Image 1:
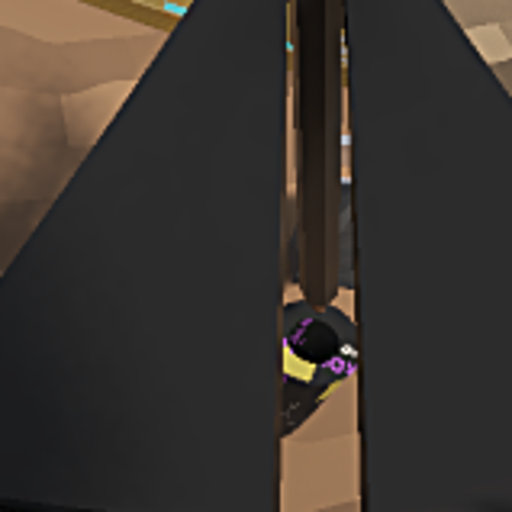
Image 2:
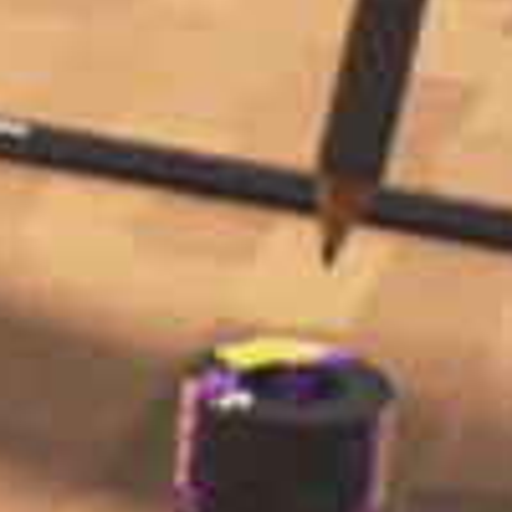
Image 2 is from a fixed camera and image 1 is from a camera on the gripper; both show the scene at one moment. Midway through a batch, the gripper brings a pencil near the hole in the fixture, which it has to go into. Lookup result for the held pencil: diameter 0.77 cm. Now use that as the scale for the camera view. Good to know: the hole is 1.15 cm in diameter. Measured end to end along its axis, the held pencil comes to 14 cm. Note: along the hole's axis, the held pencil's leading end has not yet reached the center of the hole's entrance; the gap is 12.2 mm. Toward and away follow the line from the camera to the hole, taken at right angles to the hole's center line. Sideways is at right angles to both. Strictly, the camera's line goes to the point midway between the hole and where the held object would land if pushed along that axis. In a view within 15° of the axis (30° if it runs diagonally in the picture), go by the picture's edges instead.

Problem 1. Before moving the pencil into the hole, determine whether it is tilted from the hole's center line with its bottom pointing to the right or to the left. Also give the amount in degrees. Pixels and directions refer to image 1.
right, 14 degrees

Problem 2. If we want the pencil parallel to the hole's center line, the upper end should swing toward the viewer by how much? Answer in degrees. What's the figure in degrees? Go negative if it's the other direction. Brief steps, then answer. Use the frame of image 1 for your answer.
Bottom at (319, 312)
50 mm back along its center line: (318, 189)
If it were straight, that would be at (405, 192)
The difference has a component of 36.2 px toward the viewer
At about 4.53 px/mm, that's 36.2 / 4.53 = 8.0 mm
Its upper end leans asin(8.0 / 50) = 9° that way, so its bottom points away from the viewer
=> -9

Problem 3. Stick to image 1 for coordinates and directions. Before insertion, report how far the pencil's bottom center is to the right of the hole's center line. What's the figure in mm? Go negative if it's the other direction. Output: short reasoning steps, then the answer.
Bottom at (319, 312), hole at (314, 341)
Gap along the axis ≈ 12.2 mm
Pushed straight in, it lands at (302, 334)
Its miss has a component of 13.1 px to the left
Scale that way ≈ 4.55 px/mm
Offset = 13.1 / 4.55 = 2.9 mm
=> -2.9
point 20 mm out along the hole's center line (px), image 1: (343, 304)
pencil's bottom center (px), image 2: (325, 269)
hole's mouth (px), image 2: (290, 381)
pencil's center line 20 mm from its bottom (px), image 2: (371, 83)
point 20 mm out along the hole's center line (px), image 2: (308, 201)
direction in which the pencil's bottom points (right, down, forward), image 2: [-0.24, 0.97, -0.01]
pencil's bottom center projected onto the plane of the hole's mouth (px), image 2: (314, 377)

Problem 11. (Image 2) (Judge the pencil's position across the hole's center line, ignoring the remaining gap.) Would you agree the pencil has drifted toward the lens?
No

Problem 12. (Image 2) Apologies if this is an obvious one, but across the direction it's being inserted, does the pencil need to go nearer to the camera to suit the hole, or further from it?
nearer

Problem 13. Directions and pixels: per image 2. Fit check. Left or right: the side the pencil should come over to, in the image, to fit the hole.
Left

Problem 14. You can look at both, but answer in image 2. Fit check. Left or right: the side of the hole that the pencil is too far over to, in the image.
Right
